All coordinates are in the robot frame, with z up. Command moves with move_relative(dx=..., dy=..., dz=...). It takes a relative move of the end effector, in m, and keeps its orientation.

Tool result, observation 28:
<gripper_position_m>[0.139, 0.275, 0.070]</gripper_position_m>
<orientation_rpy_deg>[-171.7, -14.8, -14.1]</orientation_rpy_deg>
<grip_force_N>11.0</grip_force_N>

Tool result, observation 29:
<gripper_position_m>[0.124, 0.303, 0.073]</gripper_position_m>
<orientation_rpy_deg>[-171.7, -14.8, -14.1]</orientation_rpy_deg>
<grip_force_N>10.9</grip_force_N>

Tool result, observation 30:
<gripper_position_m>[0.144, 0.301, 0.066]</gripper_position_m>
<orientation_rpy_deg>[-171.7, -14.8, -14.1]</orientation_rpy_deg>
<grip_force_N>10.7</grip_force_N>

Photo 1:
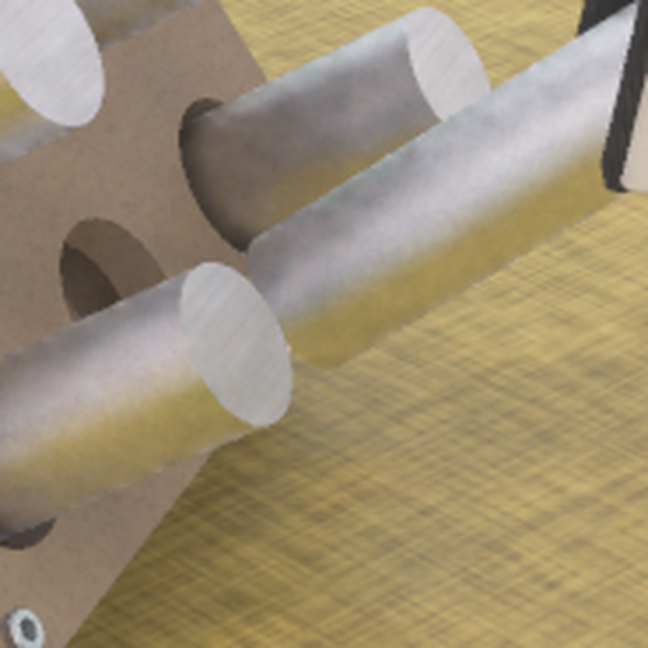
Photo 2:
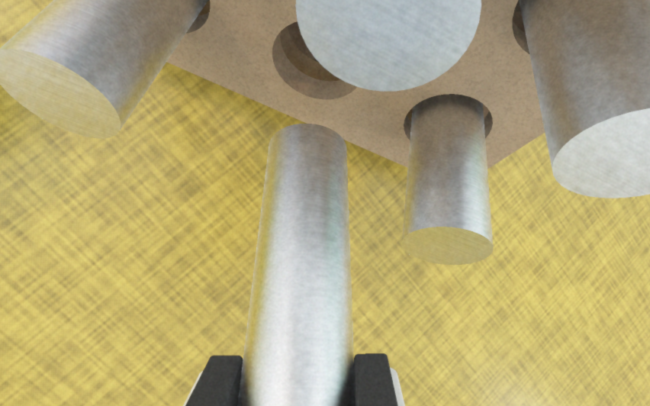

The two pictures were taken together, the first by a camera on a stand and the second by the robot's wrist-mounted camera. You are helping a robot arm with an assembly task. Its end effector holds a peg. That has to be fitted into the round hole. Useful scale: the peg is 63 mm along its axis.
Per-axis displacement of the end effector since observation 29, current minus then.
[0.020, -0.002, -0.007]
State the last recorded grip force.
10.7 N
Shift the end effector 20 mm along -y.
move_relative(dx=0.000, dy=-0.020, dz=0.000)
